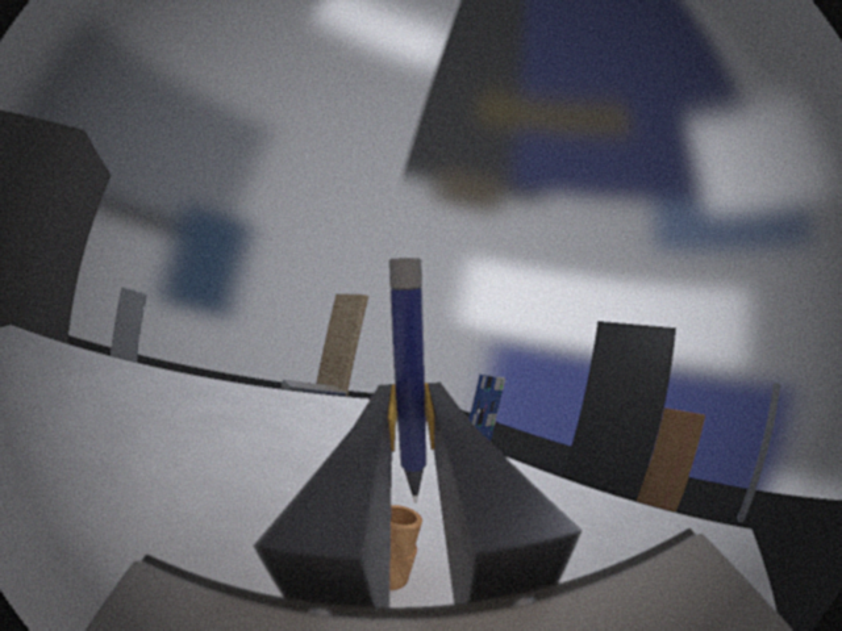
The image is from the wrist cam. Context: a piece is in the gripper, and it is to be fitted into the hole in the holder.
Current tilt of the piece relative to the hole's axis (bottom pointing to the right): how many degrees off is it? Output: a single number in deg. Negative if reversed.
12
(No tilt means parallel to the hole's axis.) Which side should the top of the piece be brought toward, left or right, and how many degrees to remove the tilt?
Right, 12°
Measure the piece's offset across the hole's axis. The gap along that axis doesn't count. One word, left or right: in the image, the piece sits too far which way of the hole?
right
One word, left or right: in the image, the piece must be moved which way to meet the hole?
left
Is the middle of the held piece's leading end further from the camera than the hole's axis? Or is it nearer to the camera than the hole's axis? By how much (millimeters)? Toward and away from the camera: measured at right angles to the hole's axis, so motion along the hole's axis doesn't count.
1.7 mm nearer
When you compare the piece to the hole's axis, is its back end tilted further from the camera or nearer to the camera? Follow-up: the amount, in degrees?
17 degrees nearer
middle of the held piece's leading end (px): (415, 502)
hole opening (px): (400, 515)
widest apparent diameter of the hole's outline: 34 px
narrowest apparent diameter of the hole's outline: 17 px
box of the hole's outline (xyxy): [383, 507, 416, 525]
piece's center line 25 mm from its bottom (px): (413, 470)
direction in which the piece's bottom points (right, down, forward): [0.03, 0.98, 0.17]
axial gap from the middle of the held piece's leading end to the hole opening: 12.6 mm
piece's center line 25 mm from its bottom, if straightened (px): (425, 465)
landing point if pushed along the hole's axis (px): (411, 519)
